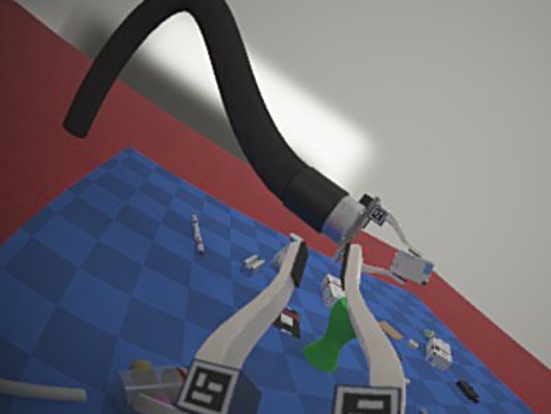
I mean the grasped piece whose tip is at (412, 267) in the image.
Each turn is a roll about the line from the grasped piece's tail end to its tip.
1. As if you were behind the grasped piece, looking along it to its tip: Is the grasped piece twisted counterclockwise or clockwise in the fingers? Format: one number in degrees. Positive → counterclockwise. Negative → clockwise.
-13
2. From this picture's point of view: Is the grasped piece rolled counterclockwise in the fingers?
yes
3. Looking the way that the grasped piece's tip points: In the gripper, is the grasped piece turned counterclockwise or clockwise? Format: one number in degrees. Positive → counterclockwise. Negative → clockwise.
-13
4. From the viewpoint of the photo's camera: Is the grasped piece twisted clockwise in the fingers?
no
